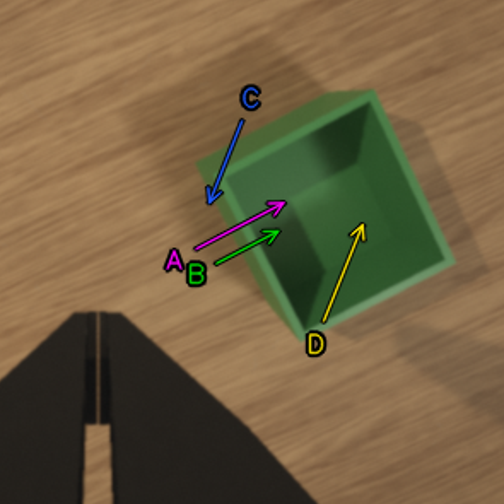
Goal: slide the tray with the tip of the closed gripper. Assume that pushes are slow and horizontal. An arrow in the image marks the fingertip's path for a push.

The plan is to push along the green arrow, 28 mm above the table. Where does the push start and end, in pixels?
From (216, 263) to (278, 231)

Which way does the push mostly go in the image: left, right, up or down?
right

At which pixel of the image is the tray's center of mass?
(311, 207)

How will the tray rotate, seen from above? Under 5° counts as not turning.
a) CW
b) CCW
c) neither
c
